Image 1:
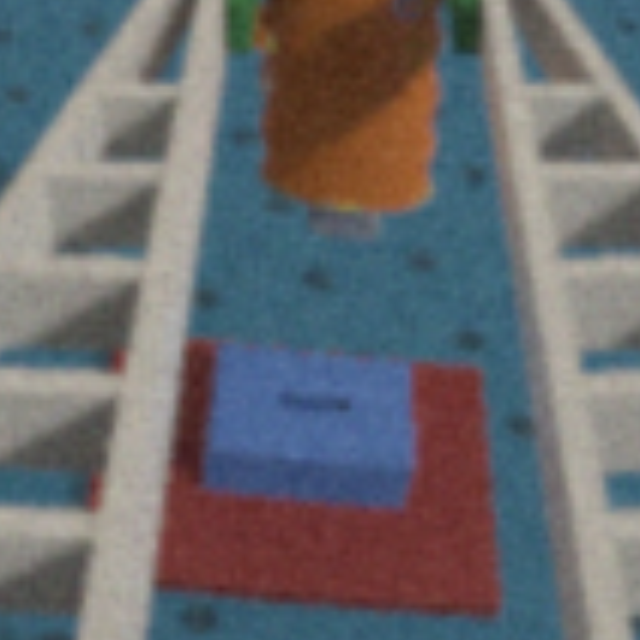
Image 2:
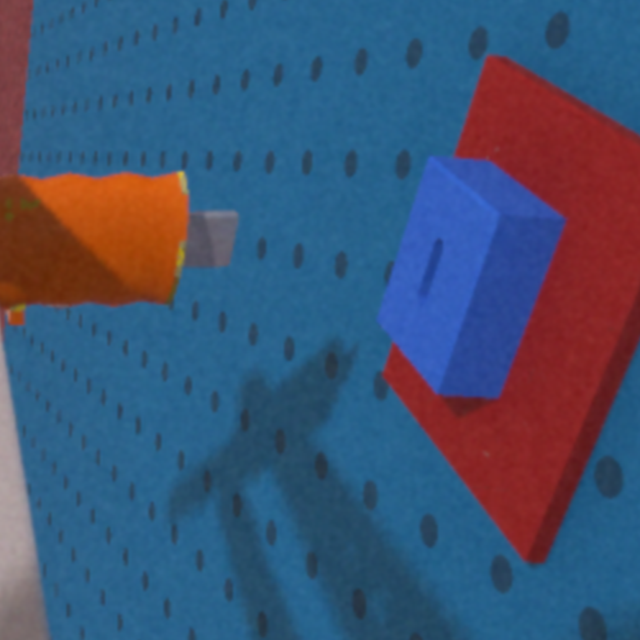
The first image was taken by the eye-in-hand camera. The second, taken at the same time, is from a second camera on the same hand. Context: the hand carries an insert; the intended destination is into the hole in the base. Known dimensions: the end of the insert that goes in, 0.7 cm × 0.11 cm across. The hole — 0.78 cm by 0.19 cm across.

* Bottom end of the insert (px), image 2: (232, 239)
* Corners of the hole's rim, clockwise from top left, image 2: (436, 235), (445, 243), (423, 308), (415, 299)
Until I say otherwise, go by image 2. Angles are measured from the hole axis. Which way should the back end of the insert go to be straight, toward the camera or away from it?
Toward the camera, by 3°.
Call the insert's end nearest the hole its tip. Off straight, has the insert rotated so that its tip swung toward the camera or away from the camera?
Toward the camera
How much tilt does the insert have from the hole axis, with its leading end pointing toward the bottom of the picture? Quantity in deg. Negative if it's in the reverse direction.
-6
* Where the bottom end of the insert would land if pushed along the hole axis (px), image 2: (414, 253)
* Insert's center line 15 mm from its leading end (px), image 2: (93, 241)
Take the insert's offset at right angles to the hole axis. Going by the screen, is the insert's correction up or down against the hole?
The correction is down on the screen.
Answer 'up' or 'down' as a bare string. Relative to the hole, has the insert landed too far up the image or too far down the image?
up
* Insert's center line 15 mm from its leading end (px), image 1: (347, 110)
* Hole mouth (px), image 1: (313, 402)
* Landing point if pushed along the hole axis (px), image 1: (316, 375)
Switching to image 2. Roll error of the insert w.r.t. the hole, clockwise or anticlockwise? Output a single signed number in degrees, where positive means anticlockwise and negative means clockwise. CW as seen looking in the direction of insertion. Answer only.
-9
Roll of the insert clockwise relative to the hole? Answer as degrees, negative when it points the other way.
9
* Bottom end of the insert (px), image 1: (342, 233)
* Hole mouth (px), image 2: (430, 272)
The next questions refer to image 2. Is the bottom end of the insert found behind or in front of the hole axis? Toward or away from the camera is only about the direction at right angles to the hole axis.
Behind
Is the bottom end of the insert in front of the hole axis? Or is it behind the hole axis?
Behind
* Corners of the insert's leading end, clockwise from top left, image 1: (309, 225), (378, 234), (376, 241), (307, 232)
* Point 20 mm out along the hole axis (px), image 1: (339, 266)
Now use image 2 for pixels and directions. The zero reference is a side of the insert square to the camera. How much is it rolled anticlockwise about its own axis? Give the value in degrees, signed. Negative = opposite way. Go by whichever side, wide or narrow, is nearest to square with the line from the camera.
-35
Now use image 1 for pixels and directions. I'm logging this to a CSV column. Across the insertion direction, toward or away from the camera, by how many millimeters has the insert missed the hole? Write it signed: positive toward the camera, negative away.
-3.9
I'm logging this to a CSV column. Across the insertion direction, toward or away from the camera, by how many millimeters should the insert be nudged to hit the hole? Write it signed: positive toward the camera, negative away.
3.9
